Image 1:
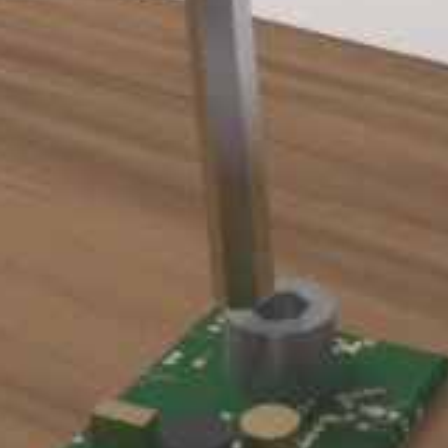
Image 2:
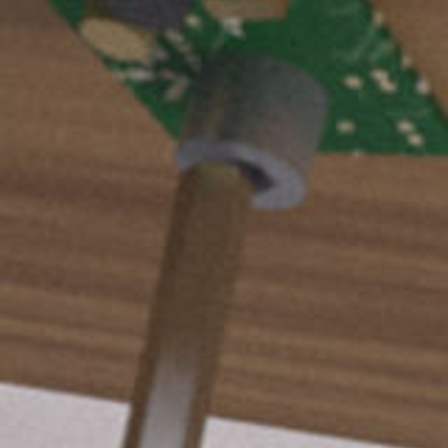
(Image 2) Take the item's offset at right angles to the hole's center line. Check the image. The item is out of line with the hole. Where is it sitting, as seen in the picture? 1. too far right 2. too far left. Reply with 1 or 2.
2
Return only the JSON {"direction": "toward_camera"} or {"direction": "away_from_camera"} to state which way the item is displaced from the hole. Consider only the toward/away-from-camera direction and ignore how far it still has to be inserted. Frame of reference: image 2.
{"direction": "toward_camera"}
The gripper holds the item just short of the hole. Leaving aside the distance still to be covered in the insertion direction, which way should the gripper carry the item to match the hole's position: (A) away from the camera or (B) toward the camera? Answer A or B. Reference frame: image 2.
A
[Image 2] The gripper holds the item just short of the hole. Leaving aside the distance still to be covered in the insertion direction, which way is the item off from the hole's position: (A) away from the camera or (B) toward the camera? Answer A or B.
B
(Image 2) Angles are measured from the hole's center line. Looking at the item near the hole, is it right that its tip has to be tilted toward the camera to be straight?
Yes
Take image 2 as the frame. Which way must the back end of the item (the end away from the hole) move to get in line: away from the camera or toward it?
Away from the camera
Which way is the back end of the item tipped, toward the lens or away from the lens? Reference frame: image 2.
Toward the lens
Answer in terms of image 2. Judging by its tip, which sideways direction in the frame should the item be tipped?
Right
